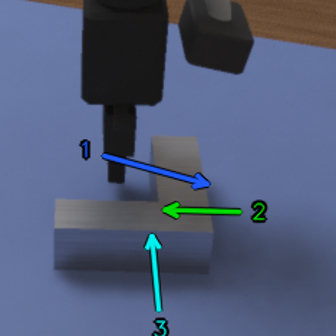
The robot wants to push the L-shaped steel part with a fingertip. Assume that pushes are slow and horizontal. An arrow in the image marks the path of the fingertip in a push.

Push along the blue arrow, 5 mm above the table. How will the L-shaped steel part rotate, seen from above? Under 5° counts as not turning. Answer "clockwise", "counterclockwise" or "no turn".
clockwise
